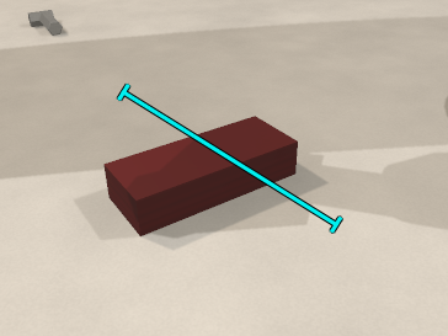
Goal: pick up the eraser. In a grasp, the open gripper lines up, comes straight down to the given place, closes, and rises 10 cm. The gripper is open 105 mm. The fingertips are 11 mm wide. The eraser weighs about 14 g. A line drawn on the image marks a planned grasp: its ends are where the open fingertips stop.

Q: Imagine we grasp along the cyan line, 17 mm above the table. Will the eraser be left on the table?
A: Yes
